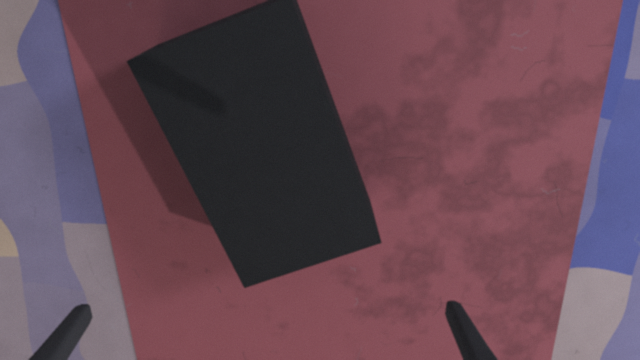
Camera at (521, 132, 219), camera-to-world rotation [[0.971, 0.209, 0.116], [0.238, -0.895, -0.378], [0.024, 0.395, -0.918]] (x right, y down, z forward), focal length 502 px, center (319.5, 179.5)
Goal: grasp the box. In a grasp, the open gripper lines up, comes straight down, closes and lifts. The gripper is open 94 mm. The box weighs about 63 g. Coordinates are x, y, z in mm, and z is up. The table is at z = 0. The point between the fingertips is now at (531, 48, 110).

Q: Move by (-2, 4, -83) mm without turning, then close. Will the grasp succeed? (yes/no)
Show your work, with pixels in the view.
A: Open fingertips: (165, 174) and (393, 174)
Their height above the table: 27 mm
Way in: clear.
The fingers overlap it by 13 mm from their tips.
Width at the pads: 66 mm
Once gripped, the pads press on it about 20° from head-on.
Weight: about 63 g
Center of mass: (268, 142), 13 mm horizontally from the middle of where it's gripped
The pads can hold that.
Answer: yes

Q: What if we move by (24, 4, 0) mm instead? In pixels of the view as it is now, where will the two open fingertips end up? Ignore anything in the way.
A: (184, 315) and (534, 312)

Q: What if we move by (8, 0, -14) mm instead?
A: (136, 287) and (457, 284)

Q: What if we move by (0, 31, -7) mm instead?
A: (110, 196) and (478, 195)

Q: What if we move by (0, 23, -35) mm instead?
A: (140, 180) and (441, 179)

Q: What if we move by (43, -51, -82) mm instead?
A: (249, 304) and (451, 302)
